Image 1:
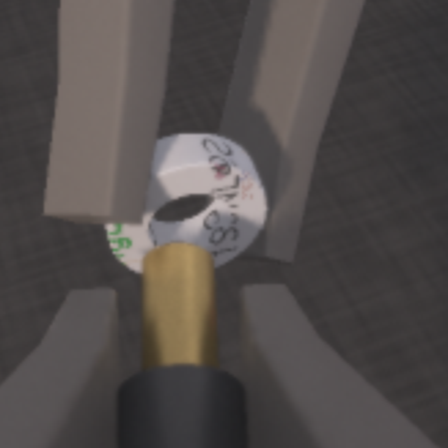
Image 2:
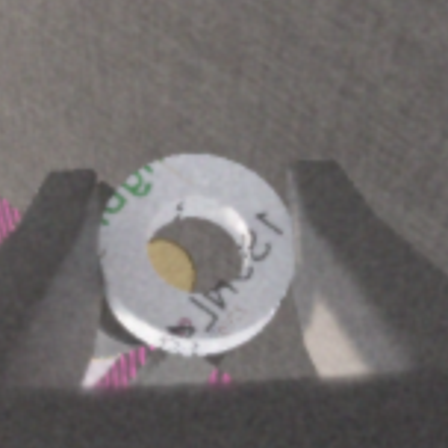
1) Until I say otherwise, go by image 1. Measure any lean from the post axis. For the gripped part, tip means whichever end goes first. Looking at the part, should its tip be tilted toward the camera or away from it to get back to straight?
away
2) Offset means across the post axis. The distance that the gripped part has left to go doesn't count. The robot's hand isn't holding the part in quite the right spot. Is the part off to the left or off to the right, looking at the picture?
It's off to the right.
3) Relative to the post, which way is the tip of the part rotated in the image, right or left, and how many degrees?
Right, 12 degrees
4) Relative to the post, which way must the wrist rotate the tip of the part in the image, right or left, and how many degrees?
Left, 12 degrees
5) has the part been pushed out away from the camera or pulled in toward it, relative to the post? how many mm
pushed out away from the camera, 2.6 mm
